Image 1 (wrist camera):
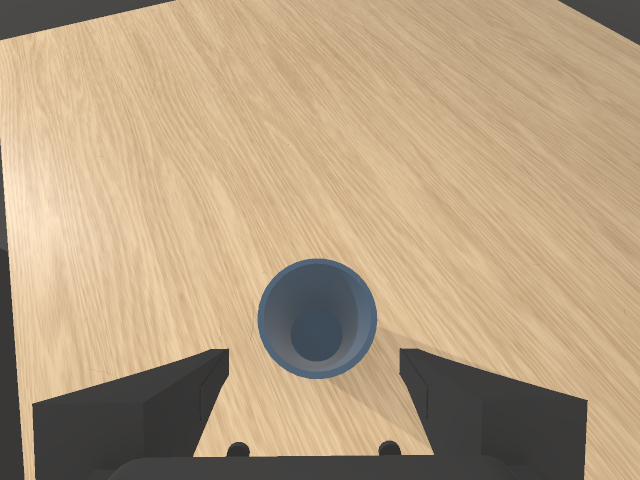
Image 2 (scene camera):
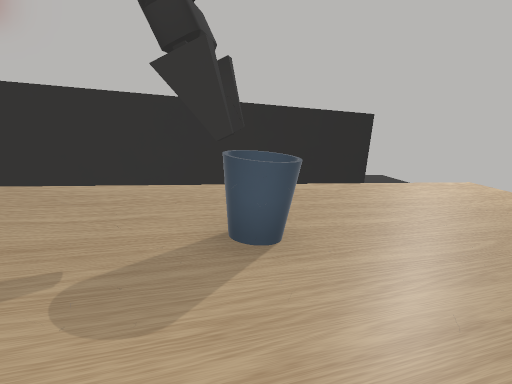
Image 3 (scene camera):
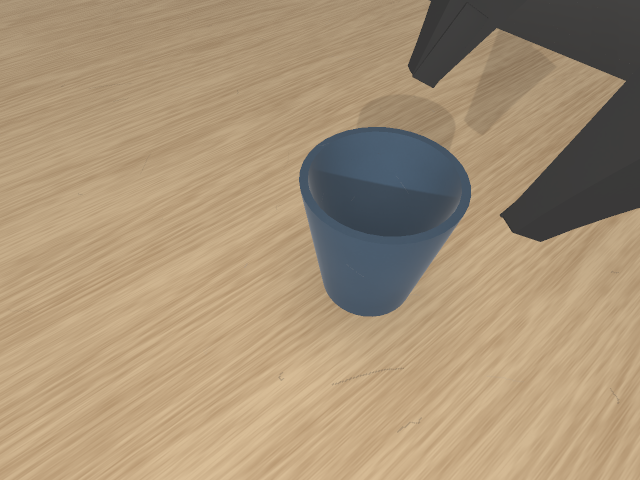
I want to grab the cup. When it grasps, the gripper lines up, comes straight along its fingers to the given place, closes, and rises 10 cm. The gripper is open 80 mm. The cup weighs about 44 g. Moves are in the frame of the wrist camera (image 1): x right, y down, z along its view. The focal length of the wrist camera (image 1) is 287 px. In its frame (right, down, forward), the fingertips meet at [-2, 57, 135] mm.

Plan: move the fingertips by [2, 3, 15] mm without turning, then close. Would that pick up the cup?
No
